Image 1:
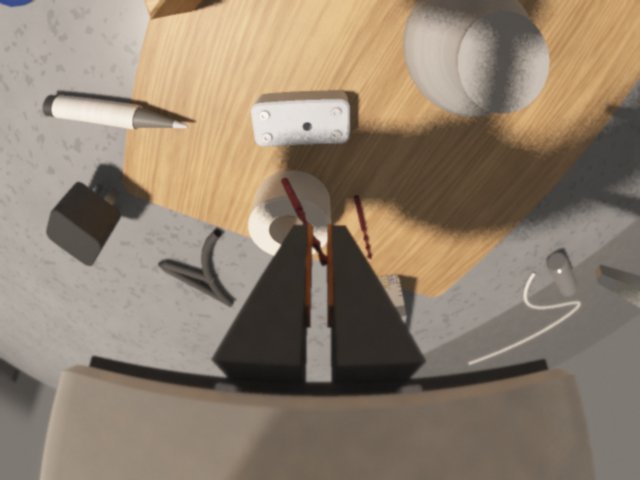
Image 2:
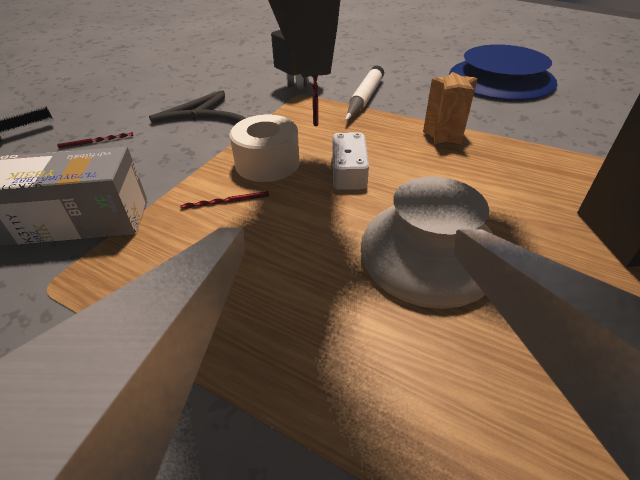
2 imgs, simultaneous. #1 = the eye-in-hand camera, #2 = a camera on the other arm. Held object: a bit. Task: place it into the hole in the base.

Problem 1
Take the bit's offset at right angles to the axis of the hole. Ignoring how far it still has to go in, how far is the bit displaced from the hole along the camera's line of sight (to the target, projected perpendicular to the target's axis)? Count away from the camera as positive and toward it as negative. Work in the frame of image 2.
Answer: +10 mm

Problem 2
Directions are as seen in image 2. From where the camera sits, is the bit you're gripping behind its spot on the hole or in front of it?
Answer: Behind

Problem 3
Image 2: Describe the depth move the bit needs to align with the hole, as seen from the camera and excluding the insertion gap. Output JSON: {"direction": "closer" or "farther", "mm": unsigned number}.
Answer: {"direction": "closer", "mm": 10}

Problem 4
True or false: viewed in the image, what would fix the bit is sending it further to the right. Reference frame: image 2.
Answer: True

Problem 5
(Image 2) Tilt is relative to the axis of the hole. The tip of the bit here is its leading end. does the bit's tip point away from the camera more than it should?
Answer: yes

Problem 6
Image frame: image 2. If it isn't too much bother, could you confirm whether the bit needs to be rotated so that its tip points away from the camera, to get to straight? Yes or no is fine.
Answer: No
